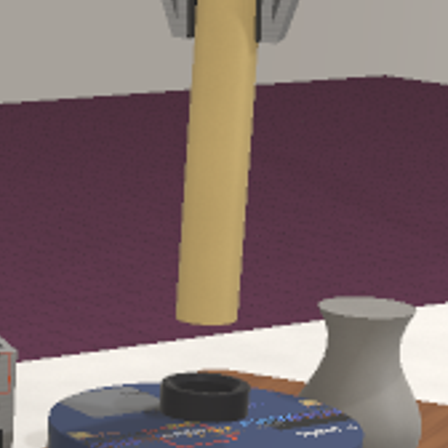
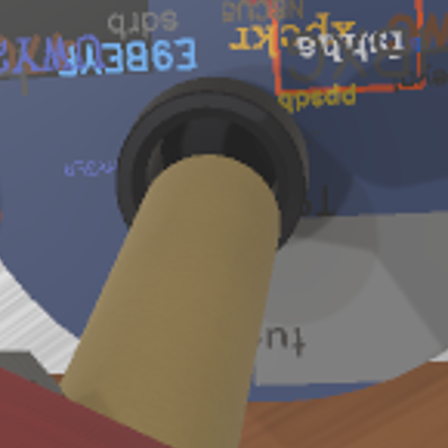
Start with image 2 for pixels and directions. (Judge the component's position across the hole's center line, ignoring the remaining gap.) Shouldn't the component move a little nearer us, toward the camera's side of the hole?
No
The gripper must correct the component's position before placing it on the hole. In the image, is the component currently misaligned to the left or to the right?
To the right
